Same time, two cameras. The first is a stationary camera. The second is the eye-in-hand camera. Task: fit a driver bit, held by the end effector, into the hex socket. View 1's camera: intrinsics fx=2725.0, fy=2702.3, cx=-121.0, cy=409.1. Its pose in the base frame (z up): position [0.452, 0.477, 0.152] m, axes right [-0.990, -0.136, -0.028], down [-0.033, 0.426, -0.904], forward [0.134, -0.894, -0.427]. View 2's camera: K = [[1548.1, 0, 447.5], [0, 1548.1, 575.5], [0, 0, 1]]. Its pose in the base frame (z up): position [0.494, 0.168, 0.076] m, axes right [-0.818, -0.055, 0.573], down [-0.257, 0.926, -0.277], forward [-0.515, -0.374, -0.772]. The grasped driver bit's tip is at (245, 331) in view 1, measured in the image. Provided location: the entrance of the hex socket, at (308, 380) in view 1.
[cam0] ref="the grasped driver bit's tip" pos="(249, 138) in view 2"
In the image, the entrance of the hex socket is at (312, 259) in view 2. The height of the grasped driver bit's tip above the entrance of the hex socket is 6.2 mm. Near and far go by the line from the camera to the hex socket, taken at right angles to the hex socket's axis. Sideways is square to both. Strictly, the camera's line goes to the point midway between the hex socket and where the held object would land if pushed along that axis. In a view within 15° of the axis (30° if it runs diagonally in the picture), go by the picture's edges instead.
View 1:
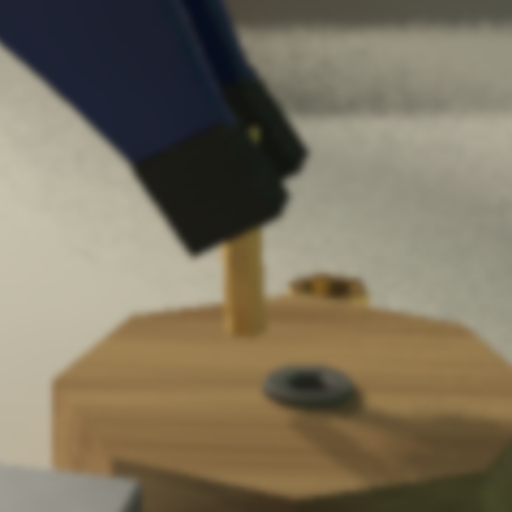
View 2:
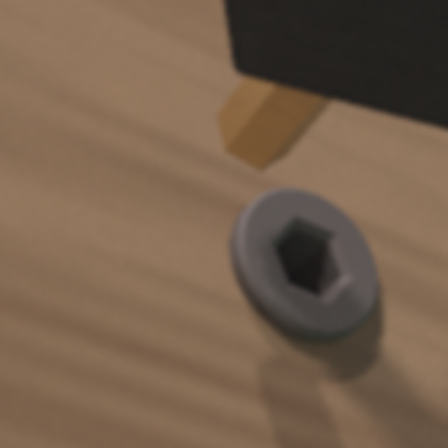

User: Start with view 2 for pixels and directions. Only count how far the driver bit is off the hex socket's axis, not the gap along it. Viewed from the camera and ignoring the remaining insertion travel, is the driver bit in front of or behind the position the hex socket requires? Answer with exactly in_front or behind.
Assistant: in_front
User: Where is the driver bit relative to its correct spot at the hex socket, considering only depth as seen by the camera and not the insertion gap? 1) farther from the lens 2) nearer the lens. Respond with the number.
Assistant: 2
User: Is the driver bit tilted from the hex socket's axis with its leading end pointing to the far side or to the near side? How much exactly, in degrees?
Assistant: 2 degrees to the far side
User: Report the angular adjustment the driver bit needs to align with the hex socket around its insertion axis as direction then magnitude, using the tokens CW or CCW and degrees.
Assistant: CCW 11
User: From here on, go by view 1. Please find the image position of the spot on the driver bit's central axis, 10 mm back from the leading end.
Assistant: (243, 271)
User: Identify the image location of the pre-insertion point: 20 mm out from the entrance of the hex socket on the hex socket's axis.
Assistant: (314, 260)
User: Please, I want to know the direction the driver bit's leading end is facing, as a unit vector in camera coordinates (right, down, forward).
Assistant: [0.09, 0.91, 0.41]
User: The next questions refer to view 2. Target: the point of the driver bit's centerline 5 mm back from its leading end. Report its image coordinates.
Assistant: (277, 103)
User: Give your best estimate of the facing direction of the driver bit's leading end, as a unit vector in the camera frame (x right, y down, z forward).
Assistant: [-0.52, 0.30, 0.80]
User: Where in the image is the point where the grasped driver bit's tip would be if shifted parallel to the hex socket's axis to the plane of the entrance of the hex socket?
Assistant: (213, 176)
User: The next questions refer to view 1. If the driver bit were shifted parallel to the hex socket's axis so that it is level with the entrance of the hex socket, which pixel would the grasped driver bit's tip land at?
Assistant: (244, 368)
